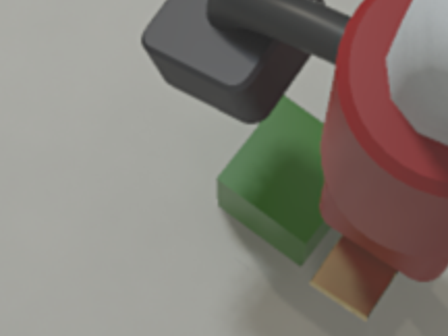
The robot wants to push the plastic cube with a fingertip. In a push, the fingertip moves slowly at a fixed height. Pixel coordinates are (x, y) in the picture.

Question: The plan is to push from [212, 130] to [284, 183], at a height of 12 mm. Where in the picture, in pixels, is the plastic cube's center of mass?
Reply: [292, 182]

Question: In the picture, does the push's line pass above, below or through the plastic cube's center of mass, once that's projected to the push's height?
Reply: Through it

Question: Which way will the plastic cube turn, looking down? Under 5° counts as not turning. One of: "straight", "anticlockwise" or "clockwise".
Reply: straight
